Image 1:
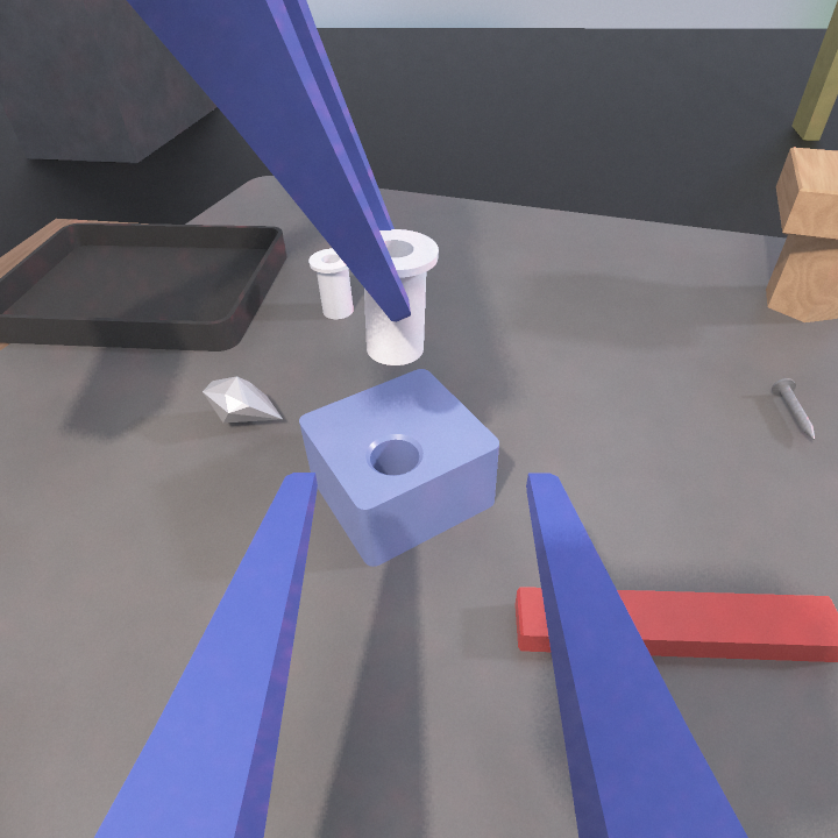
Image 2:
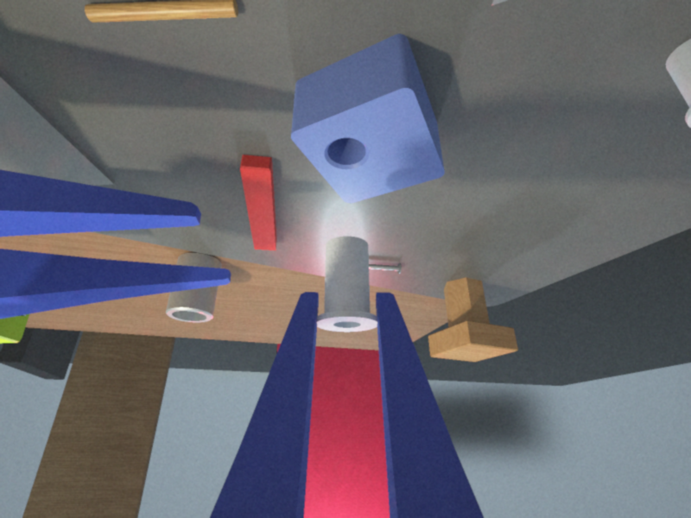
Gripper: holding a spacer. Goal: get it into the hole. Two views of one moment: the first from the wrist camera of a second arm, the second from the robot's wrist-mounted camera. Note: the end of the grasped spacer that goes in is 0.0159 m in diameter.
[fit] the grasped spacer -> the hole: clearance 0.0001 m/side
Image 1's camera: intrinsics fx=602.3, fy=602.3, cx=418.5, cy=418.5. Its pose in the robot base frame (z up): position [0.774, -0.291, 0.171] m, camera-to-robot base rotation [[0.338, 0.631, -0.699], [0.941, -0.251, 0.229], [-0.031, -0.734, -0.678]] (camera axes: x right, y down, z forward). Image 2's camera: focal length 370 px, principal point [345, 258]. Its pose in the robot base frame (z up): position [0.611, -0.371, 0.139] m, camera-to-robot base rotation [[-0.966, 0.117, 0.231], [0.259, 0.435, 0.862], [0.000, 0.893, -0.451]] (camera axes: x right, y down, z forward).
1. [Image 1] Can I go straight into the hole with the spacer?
No. Swing the spacer's back end 3.2 degrees left, pivoting on its tip. Shift the spacer 2.7 mm left. Then guide it straight in.
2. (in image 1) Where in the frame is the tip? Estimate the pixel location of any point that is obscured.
[395, 348]
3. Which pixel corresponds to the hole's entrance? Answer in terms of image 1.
[394, 454]
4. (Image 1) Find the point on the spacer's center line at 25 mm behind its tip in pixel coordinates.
[394, 266]
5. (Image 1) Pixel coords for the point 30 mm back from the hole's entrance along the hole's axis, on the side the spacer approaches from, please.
[388, 382]
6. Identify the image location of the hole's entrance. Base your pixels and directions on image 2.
[346, 154]
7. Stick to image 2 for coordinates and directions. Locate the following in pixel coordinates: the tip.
[347, 245]
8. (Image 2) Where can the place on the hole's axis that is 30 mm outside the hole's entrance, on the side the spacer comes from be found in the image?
[346, 214]
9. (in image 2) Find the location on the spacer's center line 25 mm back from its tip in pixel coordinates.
[347, 310]
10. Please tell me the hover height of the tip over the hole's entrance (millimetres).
42.2 mm
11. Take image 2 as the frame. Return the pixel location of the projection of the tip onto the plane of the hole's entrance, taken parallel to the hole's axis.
[346, 158]
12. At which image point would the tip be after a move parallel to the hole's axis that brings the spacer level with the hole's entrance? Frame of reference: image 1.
[402, 453]
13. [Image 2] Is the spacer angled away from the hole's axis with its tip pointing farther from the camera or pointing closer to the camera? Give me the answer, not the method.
closer
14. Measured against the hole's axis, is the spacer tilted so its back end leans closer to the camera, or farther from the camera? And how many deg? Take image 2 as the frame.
farther, 3.2 degrees
